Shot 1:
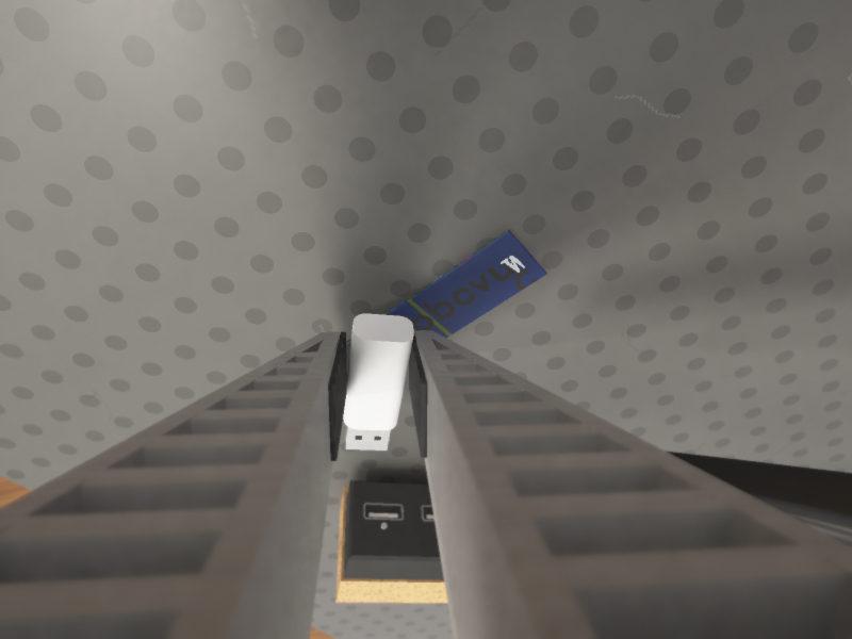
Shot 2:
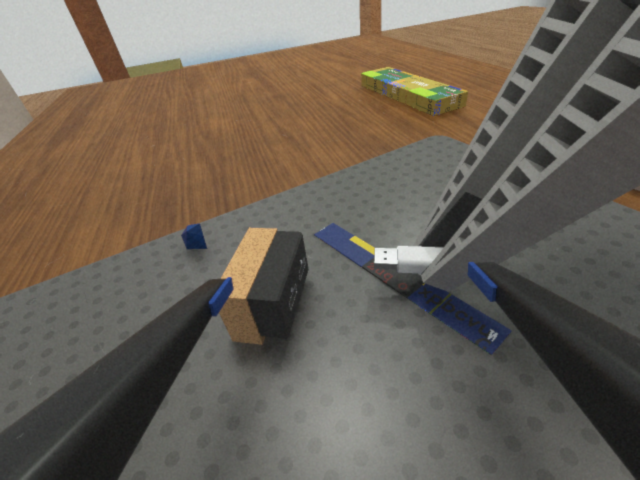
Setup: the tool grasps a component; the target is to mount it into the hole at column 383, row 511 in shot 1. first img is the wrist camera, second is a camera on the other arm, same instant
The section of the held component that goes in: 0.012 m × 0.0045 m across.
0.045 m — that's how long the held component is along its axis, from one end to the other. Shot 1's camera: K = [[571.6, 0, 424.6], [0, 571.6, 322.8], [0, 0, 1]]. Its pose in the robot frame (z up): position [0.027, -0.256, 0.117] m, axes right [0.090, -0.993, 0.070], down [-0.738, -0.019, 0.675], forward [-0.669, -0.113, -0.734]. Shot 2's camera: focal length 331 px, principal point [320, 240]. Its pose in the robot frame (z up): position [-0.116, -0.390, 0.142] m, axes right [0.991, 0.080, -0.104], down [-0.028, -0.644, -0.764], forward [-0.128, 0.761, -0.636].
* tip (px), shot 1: [366, 444]
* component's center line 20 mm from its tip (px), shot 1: [373, 397]
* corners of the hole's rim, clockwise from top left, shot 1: [365, 504], [401, 505], [402, 518], [365, 517]
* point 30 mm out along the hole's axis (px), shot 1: [398, 459]
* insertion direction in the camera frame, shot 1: [-0.19, 0.73, 0.65]
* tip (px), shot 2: [374, 258]
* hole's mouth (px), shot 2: [302, 268]
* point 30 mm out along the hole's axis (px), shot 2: [358, 271]
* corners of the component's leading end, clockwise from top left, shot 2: [374, 247], [374, 253], [374, 268], [374, 262]
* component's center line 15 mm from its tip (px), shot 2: [403, 259]
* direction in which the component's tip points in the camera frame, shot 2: [-0.99, -0.03, 0.17]
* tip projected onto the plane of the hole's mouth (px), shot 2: [306, 254]
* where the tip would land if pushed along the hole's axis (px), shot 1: [351, 511]

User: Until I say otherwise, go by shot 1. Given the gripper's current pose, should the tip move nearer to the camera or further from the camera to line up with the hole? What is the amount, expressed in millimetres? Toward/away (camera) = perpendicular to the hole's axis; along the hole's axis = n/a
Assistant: 2.8 mm further

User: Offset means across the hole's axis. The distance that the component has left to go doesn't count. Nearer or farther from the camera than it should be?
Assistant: nearer

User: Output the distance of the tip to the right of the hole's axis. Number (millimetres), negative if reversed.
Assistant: -10.3

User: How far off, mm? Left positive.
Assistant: 10.3 mm

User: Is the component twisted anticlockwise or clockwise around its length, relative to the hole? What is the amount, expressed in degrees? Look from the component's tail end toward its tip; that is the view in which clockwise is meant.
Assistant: 0°

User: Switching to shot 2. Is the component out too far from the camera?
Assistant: Yes

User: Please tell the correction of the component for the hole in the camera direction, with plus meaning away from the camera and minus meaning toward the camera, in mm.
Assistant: -7.2 mm
